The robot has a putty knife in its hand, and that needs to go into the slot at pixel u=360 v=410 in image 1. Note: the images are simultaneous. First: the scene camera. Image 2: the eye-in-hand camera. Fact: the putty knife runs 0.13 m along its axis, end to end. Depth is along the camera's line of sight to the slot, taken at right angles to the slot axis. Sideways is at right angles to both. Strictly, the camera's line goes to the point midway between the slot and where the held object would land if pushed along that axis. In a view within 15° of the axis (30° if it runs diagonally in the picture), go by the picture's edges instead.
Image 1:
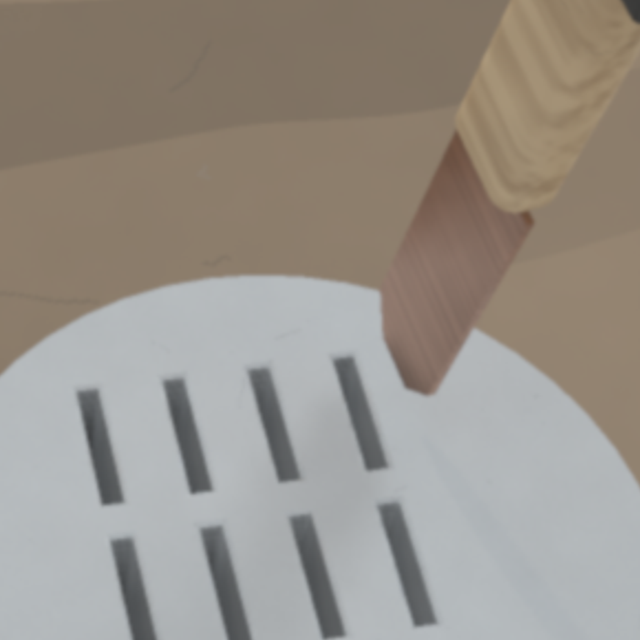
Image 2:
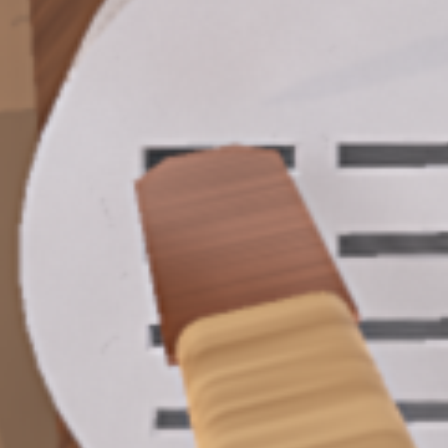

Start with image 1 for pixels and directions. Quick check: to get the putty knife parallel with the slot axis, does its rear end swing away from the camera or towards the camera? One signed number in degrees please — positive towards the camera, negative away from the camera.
-7
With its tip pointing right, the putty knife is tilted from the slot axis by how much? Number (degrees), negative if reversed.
-5
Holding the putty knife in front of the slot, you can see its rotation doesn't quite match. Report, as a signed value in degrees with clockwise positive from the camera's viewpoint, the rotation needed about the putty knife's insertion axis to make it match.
+9 degrees
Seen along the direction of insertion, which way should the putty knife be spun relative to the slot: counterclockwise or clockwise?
It should be spun clockwise.
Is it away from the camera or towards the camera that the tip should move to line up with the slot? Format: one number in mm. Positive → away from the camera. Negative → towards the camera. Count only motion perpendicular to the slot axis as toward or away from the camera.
-4.6
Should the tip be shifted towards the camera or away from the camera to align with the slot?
Towards
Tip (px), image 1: [395, 362]
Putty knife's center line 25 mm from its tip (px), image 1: [433, 291]
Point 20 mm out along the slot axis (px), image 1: [381, 343]
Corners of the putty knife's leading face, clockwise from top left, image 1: [382, 337], [386, 336], [408, 387], [404, 388]
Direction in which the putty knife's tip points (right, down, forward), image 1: [-0.04, 0.38, 0.92]
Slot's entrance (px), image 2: [219, 160]
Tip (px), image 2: [201, 152]
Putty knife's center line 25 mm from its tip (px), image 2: [221, 212]
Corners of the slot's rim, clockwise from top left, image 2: [142, 149], [295, 146], [295, 170], [143, 173]
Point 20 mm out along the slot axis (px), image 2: [216, 208]
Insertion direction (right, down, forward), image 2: [-0.06, -0.29, 0.95]
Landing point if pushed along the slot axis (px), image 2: [203, 130]
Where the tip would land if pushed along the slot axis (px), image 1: [384, 395]
